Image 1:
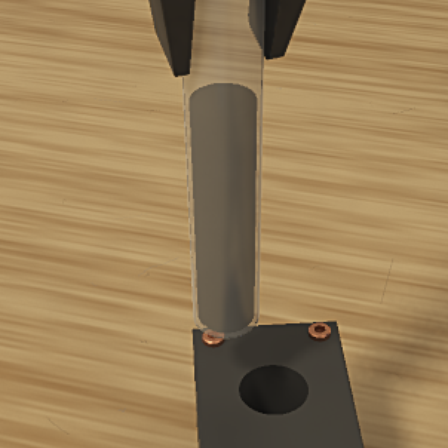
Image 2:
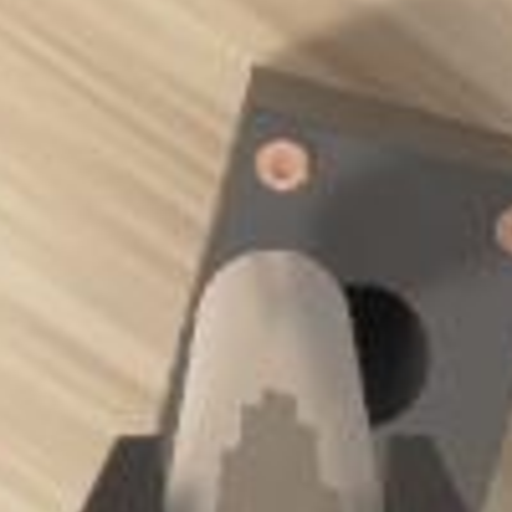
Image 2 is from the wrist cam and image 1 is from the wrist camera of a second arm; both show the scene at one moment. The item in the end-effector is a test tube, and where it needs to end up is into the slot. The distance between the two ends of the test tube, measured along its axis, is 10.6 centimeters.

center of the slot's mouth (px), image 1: (273, 389)
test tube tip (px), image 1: (226, 318)
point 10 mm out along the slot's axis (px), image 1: (274, 361)
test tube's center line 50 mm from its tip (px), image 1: (223, 137)
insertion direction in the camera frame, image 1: [0.03, 0.69, 0.72]
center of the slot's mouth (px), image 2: (355, 357)
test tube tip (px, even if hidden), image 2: (273, 322)
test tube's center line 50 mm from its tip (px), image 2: (273, 456)
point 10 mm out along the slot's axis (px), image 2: (358, 378)
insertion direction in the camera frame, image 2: [0.01, -0.24, 0.97]
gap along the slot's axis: 19.8 mm
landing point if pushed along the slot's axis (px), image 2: (273, 285)
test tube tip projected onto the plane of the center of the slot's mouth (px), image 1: (227, 376)

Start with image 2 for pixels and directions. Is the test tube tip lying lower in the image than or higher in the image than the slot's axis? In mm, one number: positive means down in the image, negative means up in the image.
-8.6

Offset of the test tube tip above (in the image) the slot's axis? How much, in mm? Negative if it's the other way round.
8.6

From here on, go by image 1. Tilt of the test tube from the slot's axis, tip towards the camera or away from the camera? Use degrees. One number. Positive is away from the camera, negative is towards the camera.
0.0
